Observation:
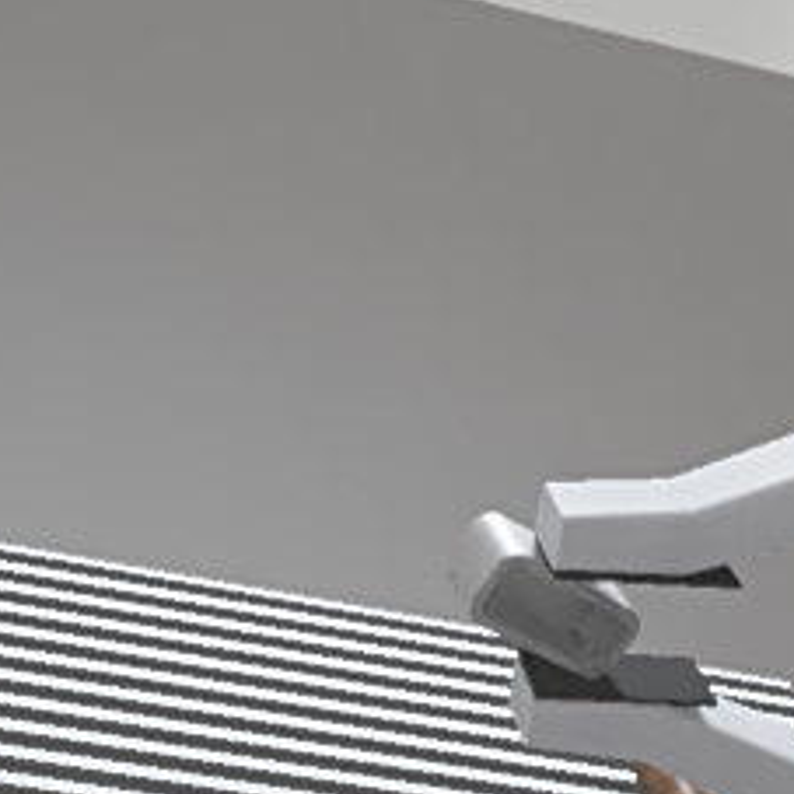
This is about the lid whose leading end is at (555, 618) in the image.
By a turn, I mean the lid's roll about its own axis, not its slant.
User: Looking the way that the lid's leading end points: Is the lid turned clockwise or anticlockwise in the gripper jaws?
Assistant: Anticlockwise

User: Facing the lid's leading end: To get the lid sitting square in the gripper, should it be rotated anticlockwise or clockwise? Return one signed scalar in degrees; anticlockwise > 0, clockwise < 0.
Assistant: 27

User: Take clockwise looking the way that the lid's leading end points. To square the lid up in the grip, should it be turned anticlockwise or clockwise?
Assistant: Clockwise
